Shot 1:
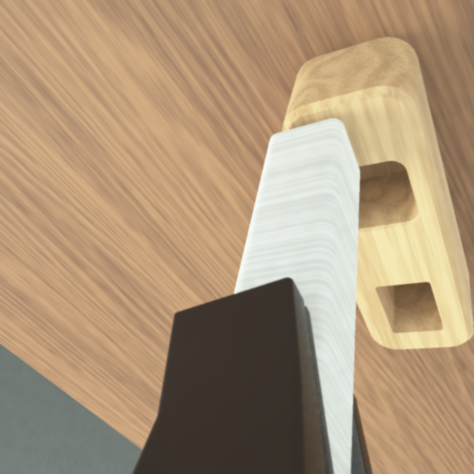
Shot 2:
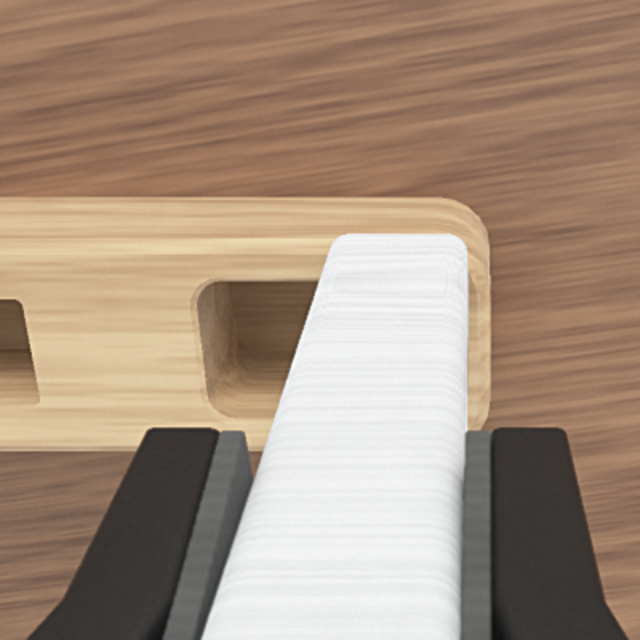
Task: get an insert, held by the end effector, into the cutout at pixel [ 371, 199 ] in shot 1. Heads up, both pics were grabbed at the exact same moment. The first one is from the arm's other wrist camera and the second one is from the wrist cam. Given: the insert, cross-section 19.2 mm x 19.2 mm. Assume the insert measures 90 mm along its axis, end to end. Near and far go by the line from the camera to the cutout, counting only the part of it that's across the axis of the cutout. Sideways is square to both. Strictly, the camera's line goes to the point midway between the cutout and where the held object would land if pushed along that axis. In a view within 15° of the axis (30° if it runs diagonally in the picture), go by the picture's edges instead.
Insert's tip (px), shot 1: [315, 157]
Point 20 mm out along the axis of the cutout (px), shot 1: [366, 252]
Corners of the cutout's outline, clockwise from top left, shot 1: [320, 176], [403, 159], [421, 221], [343, 232]
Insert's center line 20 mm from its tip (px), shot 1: [308, 207]
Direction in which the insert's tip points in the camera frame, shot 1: [0.17, -0.69, 0.70]
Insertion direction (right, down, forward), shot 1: [0.22, -0.71, 0.67]
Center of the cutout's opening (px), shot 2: [274, 353]
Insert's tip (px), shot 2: [400, 299]
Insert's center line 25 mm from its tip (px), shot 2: [389, 374]
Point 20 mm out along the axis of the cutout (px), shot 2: [249, 408]
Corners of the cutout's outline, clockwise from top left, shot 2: [192, 282], [344, 282], [352, 420], [208, 420]
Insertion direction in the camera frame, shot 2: [0.00, -0.44, 0.90]
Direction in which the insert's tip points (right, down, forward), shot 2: [-0.01, -0.49, 0.87]
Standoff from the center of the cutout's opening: 3 mm
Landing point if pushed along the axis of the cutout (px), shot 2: [401, 293]
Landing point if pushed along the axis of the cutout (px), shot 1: [316, 150]
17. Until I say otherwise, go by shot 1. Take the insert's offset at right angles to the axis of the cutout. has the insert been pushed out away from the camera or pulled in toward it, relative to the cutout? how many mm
pulled in toward the camera, 14 mm
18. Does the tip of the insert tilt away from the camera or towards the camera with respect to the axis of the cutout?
Away
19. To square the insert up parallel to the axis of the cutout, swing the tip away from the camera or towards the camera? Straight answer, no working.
Towards
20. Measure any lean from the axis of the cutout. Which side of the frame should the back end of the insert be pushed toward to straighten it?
Left
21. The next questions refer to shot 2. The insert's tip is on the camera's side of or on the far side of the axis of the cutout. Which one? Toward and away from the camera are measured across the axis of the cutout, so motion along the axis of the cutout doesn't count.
Camera's side
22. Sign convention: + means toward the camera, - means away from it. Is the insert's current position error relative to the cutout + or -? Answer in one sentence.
The error is +.
